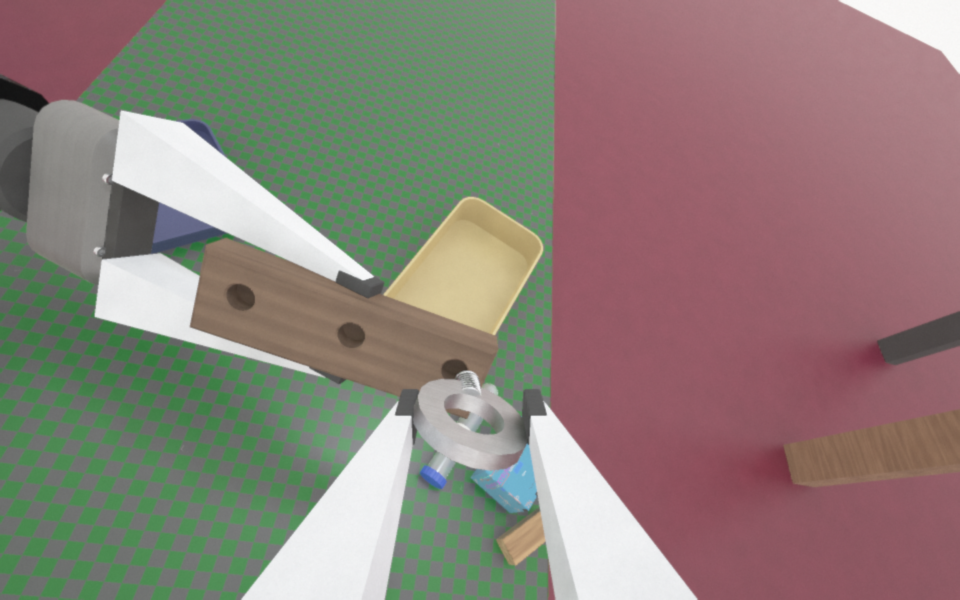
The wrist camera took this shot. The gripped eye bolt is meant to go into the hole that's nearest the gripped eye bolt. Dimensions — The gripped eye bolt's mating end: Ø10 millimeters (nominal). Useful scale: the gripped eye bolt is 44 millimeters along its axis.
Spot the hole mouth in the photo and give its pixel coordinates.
(454, 372)
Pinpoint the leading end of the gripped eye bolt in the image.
(466, 381)
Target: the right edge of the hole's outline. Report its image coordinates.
(467, 372)
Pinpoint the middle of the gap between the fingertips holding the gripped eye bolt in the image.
(471, 402)
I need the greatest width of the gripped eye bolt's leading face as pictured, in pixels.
25 px
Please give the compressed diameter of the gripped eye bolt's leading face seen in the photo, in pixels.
22 px
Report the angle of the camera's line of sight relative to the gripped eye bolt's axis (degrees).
29.6°
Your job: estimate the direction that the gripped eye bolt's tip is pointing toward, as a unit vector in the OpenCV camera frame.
[-0.09, -0.32, 0.94]
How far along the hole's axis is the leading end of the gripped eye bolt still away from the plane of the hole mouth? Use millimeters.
13.5 mm
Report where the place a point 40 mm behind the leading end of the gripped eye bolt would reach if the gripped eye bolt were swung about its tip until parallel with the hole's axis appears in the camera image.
(464, 450)
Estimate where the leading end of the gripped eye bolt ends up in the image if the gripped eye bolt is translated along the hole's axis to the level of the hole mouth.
(466, 365)
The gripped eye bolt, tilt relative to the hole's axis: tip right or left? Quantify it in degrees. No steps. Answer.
left, 4.0°
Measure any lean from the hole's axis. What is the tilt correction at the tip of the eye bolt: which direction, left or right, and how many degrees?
Right, 4.0°
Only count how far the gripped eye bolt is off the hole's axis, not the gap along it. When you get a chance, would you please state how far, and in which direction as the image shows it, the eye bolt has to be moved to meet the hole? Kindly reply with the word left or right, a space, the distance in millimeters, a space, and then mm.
left 4.9 mm
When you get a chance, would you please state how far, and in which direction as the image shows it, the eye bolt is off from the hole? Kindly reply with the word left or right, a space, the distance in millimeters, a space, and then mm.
right 4.9 mm
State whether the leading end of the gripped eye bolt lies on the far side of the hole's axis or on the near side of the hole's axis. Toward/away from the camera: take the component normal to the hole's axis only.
near side
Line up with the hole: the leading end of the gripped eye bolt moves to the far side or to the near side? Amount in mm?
far side, 3.4 mm
